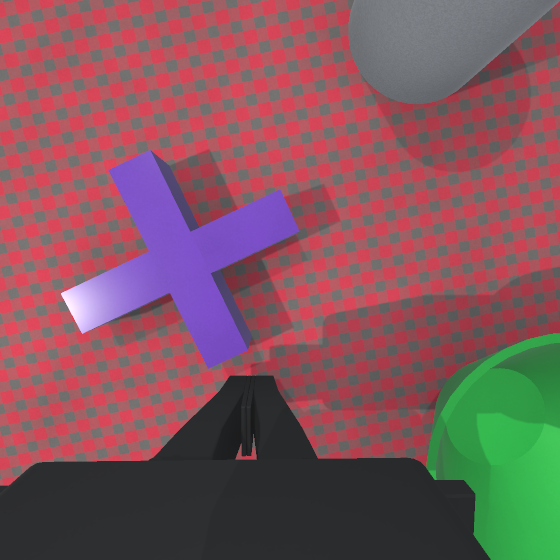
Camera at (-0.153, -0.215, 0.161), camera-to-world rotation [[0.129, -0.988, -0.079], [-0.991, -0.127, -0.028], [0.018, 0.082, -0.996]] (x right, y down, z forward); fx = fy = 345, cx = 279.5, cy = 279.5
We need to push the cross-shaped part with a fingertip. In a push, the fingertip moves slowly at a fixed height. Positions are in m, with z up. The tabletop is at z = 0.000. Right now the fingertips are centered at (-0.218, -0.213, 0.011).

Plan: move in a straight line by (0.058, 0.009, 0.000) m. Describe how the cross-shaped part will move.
It slides, and turns counterclockwise by about 30° (seen from above).
